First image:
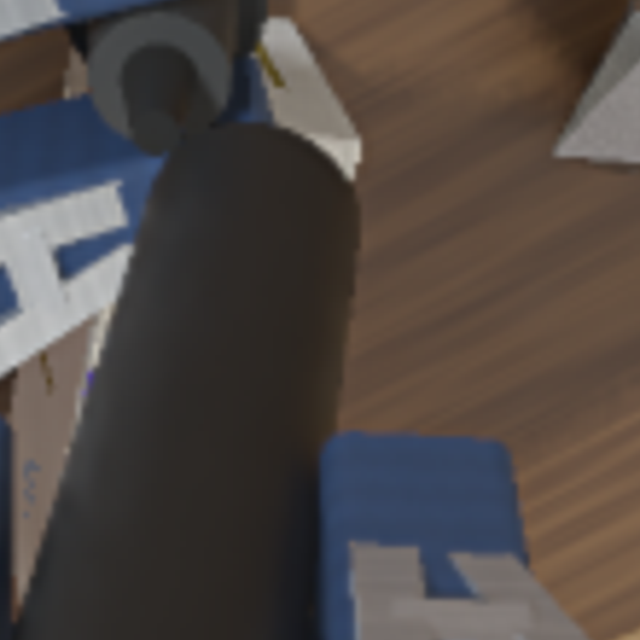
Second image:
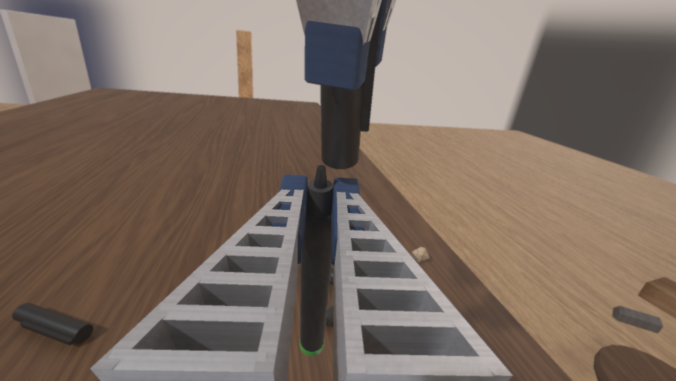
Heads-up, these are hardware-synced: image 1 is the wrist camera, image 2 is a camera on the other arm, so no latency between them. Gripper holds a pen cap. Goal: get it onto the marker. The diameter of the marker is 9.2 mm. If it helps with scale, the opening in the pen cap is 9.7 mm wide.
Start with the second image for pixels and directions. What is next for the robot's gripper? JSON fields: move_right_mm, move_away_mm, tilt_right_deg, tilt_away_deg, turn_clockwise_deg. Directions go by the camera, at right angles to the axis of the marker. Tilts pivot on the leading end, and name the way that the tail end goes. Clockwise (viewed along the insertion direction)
{"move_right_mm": -5.9, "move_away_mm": -4.3, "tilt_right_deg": 3, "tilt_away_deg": 5, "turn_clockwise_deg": 0}
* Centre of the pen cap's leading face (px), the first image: (253, 221)
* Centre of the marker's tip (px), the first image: (155, 134)
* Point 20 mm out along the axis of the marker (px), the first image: (142, 316)
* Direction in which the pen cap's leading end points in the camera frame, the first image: [0.09, -0.57, 0.81]
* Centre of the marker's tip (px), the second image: (321, 167)
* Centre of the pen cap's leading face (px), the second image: (340, 158)
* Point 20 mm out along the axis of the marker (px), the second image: (324, 106)
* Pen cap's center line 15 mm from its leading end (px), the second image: (341, 117)
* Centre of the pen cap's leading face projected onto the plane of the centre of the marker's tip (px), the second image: (339, 161)
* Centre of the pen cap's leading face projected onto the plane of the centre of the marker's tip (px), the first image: (253, 211)
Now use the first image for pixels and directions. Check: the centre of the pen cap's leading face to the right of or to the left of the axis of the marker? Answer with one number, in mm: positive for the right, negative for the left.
5.7
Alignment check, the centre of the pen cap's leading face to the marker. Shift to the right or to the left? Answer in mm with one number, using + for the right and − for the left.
-5.7
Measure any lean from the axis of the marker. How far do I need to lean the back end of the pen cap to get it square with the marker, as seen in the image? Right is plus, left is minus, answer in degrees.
6°
